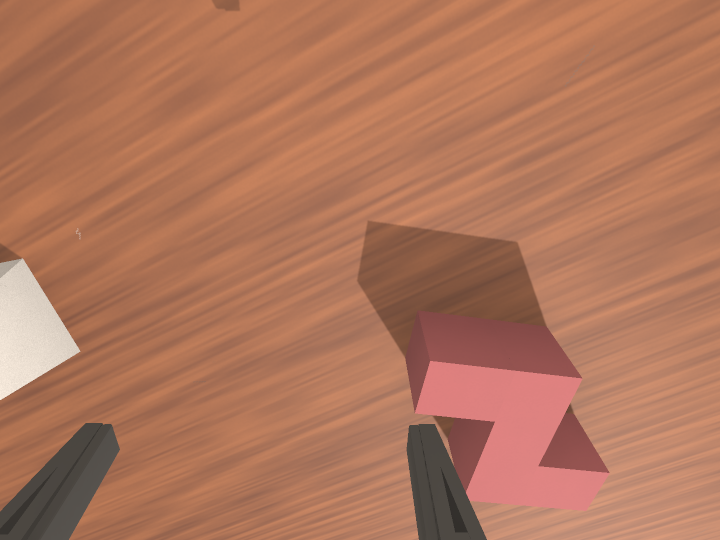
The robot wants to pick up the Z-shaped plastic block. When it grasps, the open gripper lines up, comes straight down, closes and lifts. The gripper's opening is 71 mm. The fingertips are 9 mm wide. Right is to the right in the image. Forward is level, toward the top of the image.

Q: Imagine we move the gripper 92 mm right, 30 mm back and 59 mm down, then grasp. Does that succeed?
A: No

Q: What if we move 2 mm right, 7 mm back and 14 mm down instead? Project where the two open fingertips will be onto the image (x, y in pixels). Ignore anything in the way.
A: (154, 416) and (407, 416)

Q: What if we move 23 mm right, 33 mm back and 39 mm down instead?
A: (256, 413) and (453, 414)

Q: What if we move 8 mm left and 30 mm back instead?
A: (116, 513) and (374, 513)
